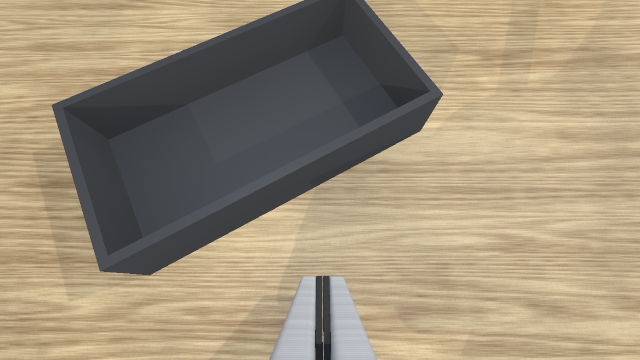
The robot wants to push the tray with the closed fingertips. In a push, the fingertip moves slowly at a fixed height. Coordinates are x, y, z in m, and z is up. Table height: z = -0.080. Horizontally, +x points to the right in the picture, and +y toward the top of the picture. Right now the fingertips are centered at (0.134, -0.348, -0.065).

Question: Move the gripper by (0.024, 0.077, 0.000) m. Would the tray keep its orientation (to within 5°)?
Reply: No

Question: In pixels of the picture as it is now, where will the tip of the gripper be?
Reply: (371, 119)
